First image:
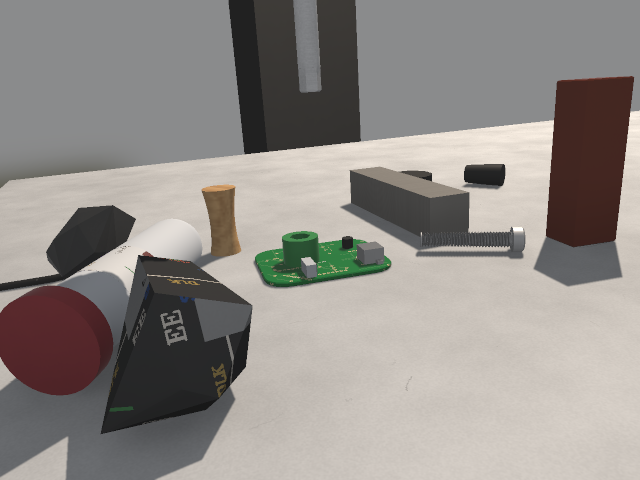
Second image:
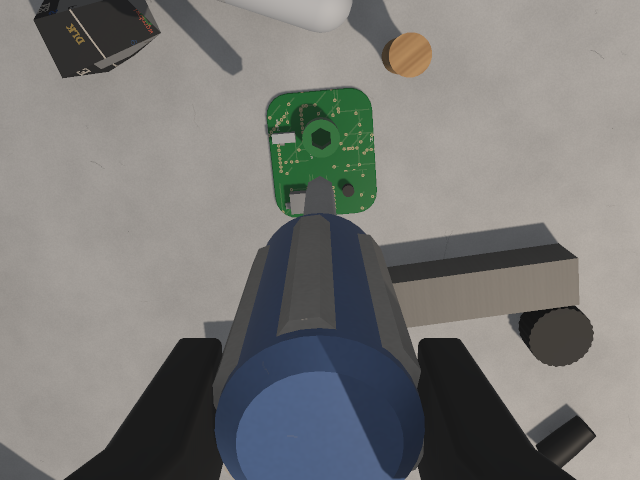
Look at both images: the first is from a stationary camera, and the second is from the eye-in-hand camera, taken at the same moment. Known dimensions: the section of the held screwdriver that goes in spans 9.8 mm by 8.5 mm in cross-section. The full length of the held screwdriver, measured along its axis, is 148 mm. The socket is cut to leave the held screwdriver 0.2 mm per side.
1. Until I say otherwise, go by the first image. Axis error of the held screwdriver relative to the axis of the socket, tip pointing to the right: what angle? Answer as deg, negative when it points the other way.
0.0

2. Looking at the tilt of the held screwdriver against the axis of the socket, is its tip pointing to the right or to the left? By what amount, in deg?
0.0 degrees

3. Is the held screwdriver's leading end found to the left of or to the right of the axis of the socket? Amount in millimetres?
right, 9.7 mm

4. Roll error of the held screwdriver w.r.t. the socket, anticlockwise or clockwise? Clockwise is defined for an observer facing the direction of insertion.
clockwise

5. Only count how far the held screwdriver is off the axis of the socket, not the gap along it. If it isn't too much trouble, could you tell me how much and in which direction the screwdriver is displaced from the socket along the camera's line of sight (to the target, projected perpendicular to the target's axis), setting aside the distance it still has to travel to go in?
0.9 mm away from the camera

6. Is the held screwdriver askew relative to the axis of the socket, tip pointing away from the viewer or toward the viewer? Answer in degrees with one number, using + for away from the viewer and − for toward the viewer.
0.0
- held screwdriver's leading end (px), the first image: (310, 91)
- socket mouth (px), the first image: (299, 236)
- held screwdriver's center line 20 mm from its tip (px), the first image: (307, 44)
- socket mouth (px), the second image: (321, 138)
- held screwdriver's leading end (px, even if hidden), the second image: (319, 189)
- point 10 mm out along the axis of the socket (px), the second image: (321, 141)
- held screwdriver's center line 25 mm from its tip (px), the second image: (319, 205)
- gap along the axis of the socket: 66.3 mm
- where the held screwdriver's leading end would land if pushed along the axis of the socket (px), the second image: (319, 159)
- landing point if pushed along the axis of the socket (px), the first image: (319, 234)

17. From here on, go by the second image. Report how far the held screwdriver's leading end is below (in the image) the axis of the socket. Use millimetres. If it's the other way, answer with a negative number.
+9.7

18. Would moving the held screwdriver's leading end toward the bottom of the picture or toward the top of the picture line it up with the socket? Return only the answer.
up
